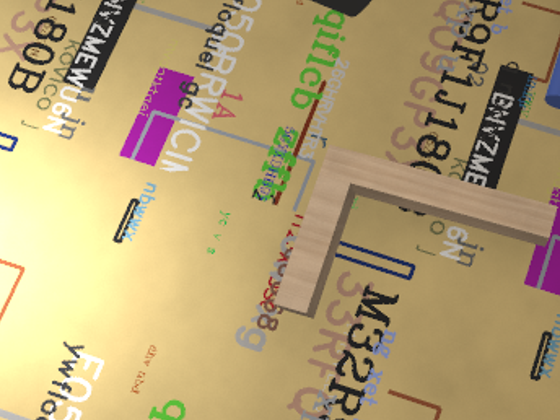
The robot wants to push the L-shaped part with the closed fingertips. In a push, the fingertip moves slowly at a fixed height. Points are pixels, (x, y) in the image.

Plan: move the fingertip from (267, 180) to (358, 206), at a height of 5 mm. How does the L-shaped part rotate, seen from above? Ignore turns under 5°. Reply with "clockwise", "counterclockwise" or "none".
none
